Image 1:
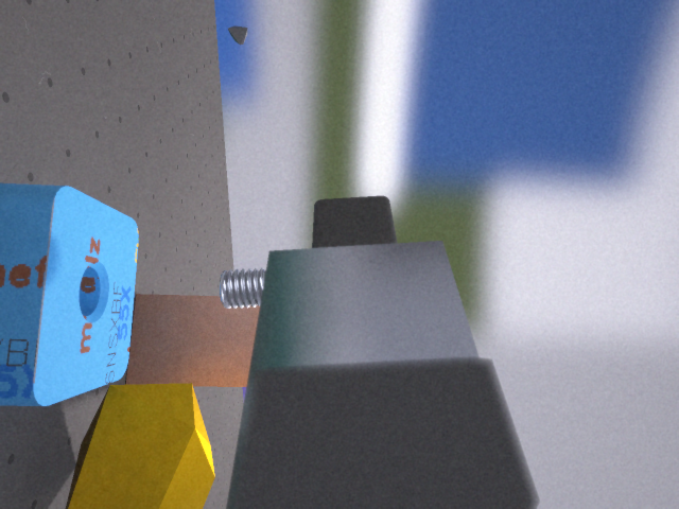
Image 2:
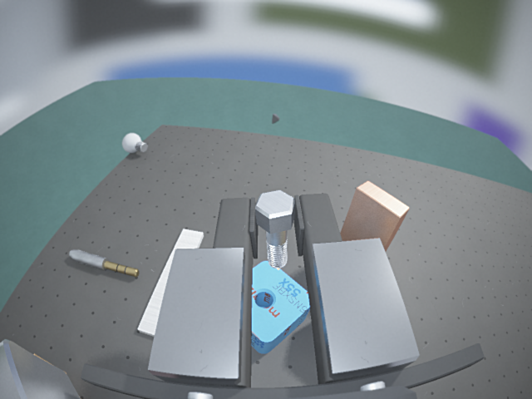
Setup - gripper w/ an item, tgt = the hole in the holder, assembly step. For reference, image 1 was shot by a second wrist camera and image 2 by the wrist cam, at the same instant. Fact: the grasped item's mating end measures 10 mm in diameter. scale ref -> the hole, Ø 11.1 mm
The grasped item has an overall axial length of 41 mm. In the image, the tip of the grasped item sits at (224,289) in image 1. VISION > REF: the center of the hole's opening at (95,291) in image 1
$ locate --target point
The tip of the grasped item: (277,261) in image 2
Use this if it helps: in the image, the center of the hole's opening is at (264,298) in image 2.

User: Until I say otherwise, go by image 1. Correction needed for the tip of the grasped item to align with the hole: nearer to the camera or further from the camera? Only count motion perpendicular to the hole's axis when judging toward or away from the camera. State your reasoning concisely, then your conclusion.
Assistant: Image 1: tip at (224,289), hole at (95,291)
Image 2: tip at (277,261), hole at (264,298)
Let g be the gap along the axis, d the offset away from image 1's camera, and s the offset downward in image 1
s ≈ -1.4 mm
In image 1 it looks 28.5 mm out along the axis: 0.91 g + 0.42 d = 28.5
In image 2 it looks 4.2 mm across the axis (right is positive): 0.61 d + 0.79 s = 4.2
Solving: g = 27.3 mm, d = 8.7 mm
Answer: nearer
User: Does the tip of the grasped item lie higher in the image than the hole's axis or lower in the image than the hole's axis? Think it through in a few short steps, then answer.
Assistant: Tip at (224,289), hole at (95,291)
Gap along the axis ≈ 27.4 mm
Pushed straight in, it lands at (112,286)
Its miss has a component of 6.1 px toward the top of the picture
Scale that way ≈ 4.24 px/mm
Offset = 6.1 / 4.24 = 1.4 mm
Answer: higher
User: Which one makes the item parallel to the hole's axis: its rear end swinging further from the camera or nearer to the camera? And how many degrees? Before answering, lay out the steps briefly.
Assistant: If it were straight, the item would be seen about 79° from end-on
It's seen about 74° from end-on
Its rear end leans 79 - 74 = 5° nearer to the camera, so its tip points further from the camera
Answer: further, 5°
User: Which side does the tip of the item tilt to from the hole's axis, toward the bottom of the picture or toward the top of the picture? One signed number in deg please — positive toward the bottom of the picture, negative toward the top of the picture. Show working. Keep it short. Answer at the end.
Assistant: Tip at (224,289)
10 mm back along its center line: (264,287)
If it were straight, that would be at (265,290)
The difference has a component of 3.3 px toward the top of the picture
At about 3.99 px/mm, that's 3.3 / 3.99 = 0.8 mm
Its rear end leans asin(0.8 / 10) = 5° that way, so its tip points toward the bottom of the picture
Answer: 5
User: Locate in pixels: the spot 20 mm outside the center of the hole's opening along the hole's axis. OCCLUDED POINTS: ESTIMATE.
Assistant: (184,294)
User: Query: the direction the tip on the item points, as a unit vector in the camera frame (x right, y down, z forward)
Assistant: [-1.00, 0.06, 0.03]
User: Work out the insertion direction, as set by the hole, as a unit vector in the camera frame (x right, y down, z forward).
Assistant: [-1.00, -0.03, -0.06]
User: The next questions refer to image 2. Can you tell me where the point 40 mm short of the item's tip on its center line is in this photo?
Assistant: (275,203)
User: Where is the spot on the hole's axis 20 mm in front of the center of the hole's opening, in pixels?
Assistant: (266,280)
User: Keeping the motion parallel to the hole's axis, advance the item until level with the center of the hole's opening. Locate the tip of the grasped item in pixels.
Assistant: (272,288)
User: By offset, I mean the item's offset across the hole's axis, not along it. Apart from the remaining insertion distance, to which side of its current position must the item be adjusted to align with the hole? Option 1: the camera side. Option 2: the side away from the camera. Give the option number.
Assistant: 1
